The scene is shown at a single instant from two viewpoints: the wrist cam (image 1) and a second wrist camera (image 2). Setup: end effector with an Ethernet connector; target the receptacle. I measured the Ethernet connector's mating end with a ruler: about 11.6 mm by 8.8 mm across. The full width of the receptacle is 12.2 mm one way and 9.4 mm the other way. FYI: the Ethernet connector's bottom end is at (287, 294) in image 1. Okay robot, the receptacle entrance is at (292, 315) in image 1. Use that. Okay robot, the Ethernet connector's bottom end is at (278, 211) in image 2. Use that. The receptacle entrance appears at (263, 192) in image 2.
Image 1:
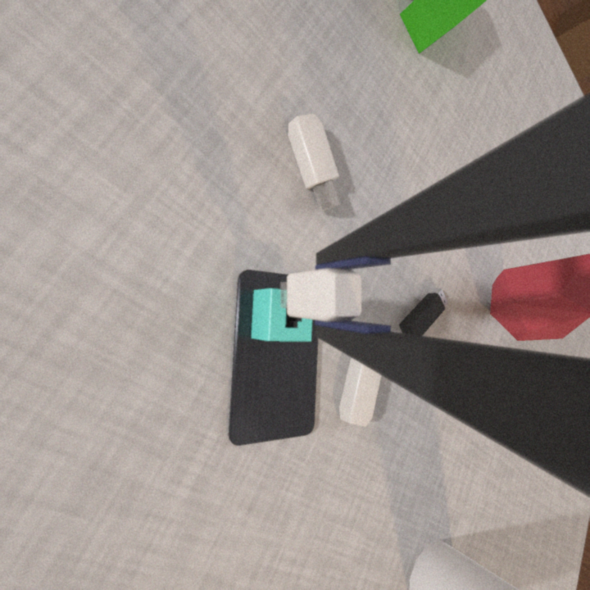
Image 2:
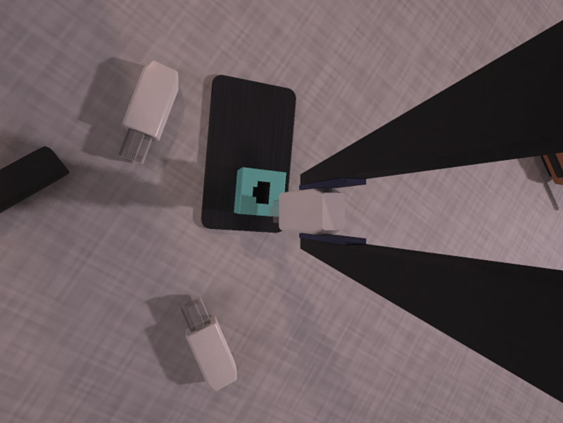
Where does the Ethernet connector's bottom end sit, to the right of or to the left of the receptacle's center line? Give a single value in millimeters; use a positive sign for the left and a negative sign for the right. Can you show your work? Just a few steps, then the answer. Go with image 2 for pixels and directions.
Tip at (278, 211), receptacle at (263, 192)
Gap along the axis ≈ 7.4 mm
Pushed straight in, it lands at (275, 211)
Its miss has a component of 11.8 px to the right
Scale that way ≈ 1.76 px/mm
Offset = 11.8 / 1.76 = 6.7 mm
Answer: -6.7

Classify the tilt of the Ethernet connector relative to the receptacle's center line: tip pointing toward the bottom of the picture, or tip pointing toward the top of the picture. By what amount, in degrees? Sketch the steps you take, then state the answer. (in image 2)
Tip at (278, 211)
50 mm back along its center line: (330, 211)
If it were straight, that would be at (315, 216)
The difference has a component of 4.5 px toward the top of the picture
At about 2.63 px/mm, that's 4.5 / 2.63 = 1.7 mm
Its back end leans asin(1.7 / 50) = 2° that way, so its tip points toward the bottom of the picture
Answer: down, 2 degrees

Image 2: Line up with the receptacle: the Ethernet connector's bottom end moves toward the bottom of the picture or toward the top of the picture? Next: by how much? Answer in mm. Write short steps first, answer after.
Tip at (278, 211), receptacle at (263, 192)
Gap along the axis ≈ 7.4 mm
Pushed straight in, it lands at (275, 211)
Its miss has a component of 18.3 px toward the bottom of the picture
Scale that way ≈ 1.82 px/mm
Offset = 18.3 / 1.82 = 10.1 mm
Answer: up, 10.1 mm

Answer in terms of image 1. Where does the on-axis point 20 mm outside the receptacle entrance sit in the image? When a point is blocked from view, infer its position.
(315, 316)

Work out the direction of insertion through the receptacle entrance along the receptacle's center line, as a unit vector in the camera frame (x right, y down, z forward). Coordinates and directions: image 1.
[-0.52, 0.04, 0.86]

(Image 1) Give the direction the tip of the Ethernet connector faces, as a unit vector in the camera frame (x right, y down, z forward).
[-0.40, 0.00, 0.91]

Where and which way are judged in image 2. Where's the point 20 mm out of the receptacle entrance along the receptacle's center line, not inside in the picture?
(272, 191)

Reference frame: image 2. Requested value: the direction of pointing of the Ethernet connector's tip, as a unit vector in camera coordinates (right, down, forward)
[-0.40, 0.00, 0.91]

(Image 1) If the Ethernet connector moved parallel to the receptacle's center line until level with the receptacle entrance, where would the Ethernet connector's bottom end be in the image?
(279, 295)

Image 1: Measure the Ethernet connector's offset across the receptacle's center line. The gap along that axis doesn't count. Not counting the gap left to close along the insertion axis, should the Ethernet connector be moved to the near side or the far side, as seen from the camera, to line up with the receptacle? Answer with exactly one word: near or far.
far
